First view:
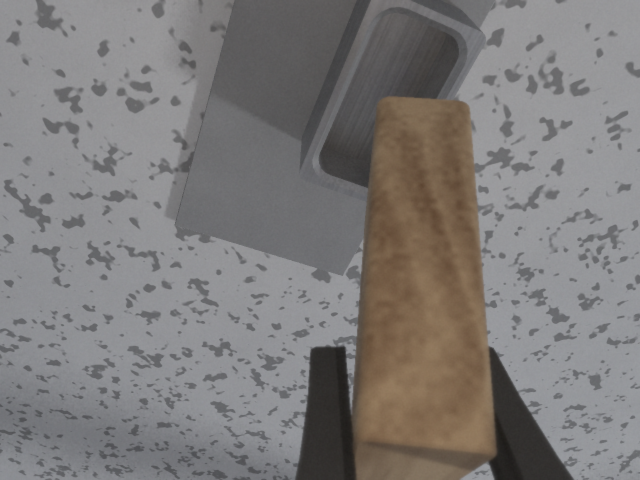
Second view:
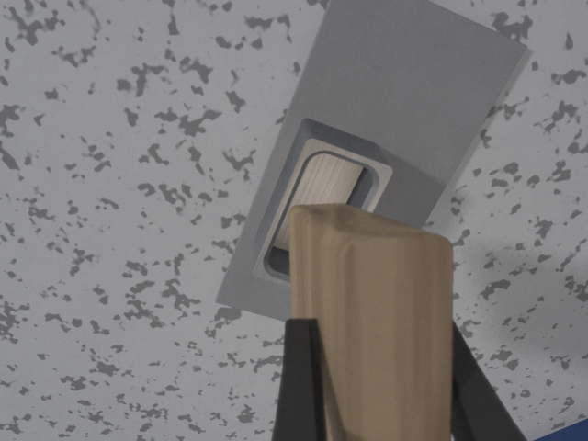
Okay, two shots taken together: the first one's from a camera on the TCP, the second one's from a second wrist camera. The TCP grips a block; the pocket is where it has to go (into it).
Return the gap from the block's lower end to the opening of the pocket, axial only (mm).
37.1 mm

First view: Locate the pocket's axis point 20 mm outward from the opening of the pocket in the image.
(391, 141)

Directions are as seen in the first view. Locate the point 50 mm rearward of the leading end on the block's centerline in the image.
(407, 361)

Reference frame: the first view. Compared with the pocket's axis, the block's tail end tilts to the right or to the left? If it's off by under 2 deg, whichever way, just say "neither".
left

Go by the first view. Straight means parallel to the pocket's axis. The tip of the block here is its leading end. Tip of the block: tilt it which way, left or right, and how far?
12° to the left

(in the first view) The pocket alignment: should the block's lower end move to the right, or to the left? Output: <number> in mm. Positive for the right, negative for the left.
-2.6

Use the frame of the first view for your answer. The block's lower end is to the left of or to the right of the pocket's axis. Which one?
right

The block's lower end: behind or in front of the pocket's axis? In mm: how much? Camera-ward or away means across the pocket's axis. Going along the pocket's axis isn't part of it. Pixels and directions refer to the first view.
behind, 0.9 mm

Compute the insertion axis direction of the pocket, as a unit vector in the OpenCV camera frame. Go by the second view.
[-0.04, -0.46, 0.89]

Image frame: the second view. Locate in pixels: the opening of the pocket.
(319, 224)

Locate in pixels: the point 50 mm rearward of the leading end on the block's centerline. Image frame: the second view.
(365, 332)

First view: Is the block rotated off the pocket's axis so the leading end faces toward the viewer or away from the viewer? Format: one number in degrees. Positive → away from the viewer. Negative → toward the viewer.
-18

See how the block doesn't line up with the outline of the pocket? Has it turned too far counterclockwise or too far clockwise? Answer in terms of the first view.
counterclockwise

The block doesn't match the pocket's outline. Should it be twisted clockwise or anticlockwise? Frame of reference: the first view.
clockwise

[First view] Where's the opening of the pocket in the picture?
(384, 113)

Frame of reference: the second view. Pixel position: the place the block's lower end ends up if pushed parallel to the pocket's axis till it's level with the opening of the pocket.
(312, 224)

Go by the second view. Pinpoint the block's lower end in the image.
(320, 278)

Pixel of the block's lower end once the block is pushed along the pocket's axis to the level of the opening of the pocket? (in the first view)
(393, 113)

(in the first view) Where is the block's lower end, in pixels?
(409, 171)

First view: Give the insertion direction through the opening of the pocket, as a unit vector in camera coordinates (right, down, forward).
[0.00, -0.60, 0.80]

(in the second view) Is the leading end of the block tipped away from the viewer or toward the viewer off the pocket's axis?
away
